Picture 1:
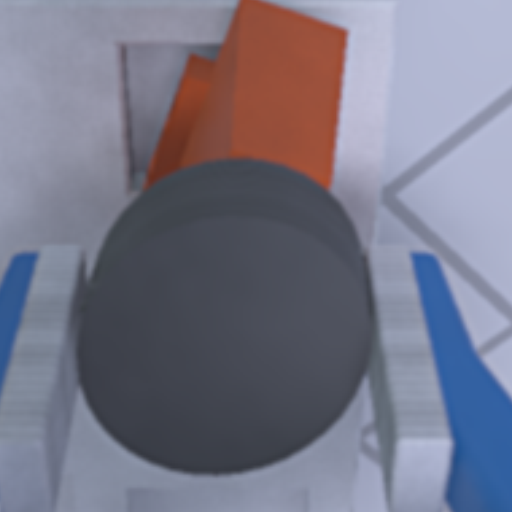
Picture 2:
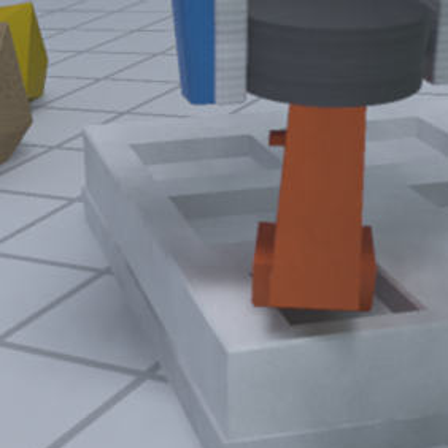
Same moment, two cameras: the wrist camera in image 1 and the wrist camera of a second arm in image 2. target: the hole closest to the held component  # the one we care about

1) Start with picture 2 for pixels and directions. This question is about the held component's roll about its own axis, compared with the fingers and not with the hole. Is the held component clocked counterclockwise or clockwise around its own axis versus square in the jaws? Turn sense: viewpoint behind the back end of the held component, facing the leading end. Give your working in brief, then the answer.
Across its leading end, its midline runs from (256, 284) to (366, 289)
Square in the fingers, that would run from (259, 292) to (362, 282)
So it's rolled about 20° clockwise
Answer: Clockwise
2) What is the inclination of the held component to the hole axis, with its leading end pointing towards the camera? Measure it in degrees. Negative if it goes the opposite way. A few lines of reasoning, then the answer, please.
If it were straight, the held component would be seen about 68° from end-on
It's seen about 67° from end-on
Its back end leans 68 - 67 = 1° towards the camera, so its leading end points away from the camera
Answer: -1
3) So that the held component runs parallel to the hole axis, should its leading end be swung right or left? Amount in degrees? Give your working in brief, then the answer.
Leading end at (311, 287)
50 mm back along its center line: (328, 62)
If it were straight, that would be at (322, 61)
The difference has a component of 6.0 px right
At about 4.87 px/mm, that's 6.0 / 4.87 = 1.2 mm
Its back end leans asin(1.2 / 50) = 1° that way, so its leading end points left
Answer: 1° right
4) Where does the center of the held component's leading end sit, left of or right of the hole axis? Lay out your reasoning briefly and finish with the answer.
Leading end at (311, 287), hole at (334, 290)
Gap along the axis ≈ 0.6 mm
Pushed straight in, it lands at (311, 289)
Its miss has a component of 23.6 px left
Scale that way ≈ 4.35 px/mm
Offset = 23.6 / 4.35 = 5.4 mm
Answer: Left
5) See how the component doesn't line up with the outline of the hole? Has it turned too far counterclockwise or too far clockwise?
clockwise
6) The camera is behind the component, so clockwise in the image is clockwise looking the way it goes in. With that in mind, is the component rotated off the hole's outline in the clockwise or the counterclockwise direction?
It's rotated off in the clockwise direction.
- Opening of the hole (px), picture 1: (209, 123)
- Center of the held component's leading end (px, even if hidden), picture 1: (237, 136)
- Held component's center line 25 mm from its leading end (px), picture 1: (232, 211)
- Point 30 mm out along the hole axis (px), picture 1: (202, 218)
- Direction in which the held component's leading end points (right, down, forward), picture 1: [0.03, -0.55, 0.83]
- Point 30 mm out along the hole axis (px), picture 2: (342, 161)
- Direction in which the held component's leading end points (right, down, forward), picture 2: [0.00, 0.84, 0.54]
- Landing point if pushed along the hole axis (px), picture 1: (237, 134)
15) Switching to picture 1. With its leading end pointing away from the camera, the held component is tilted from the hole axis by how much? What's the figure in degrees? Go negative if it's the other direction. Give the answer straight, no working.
1
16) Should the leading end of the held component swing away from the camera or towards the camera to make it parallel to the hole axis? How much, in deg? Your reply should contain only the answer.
1° towards
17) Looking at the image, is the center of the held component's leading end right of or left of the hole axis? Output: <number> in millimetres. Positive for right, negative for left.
5.1
